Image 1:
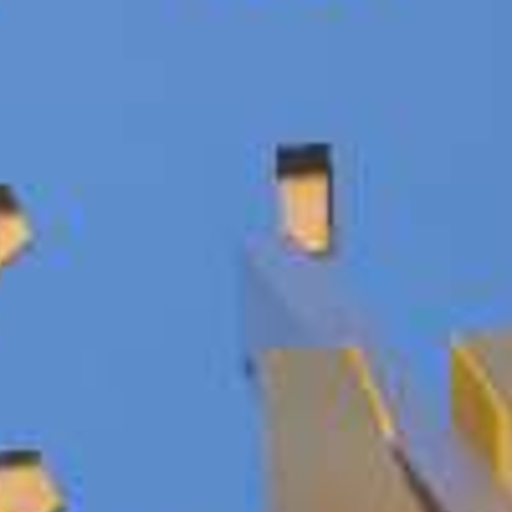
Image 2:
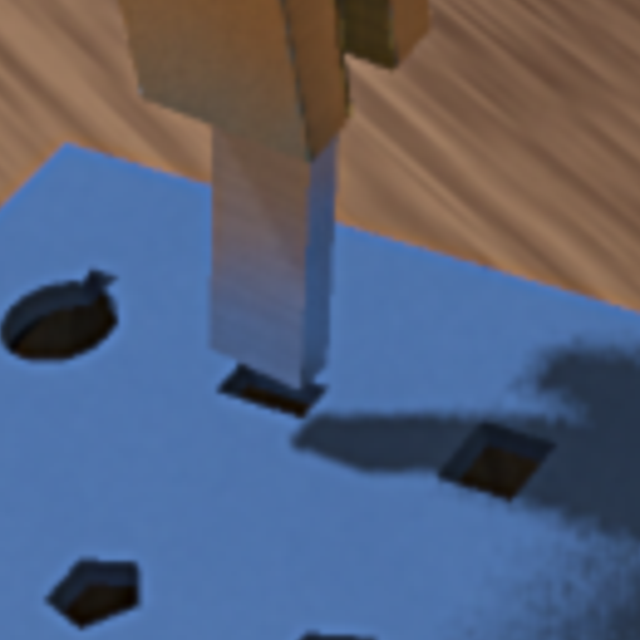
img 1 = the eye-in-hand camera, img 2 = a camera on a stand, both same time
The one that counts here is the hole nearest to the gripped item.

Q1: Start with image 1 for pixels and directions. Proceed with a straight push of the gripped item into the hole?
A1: Not yet. Tilt the gripped item's tail end 9 degrees to the left and 9 degrees toward the top of the picture, pivoting on its tip. Shift the gripped item 5.4 mm to the right and 7.0 mm toward the top of the picture. Then slide it straight in.
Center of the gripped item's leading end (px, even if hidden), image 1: (264, 289)
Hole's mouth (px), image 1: (305, 202)
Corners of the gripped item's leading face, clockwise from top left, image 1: (240, 240), (285, 234), (287, 336), (243, 342)
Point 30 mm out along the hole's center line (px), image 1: (350, 251)
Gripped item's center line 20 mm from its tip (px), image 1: (322, 366)
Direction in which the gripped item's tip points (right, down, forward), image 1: [-0.14, -0.43, 0.89]
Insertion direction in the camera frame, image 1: [0.02, -0.28, 0.96]
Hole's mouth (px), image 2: (272, 389)
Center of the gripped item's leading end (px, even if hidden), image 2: (268, 359)
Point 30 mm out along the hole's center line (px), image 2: (214, 183)
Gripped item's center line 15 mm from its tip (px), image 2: (272, 251)
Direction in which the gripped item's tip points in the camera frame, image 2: [-0.15, 0.68, 0.72]
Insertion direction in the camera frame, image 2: [0.08, 0.65, 0.76]
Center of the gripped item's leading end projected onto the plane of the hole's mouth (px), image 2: (290, 438)
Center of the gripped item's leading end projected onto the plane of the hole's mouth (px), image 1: (251, 267)
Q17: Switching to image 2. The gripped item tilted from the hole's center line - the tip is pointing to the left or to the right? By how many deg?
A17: 13 degrees left
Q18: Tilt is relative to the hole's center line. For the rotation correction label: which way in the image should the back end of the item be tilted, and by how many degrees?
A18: Left, 13°
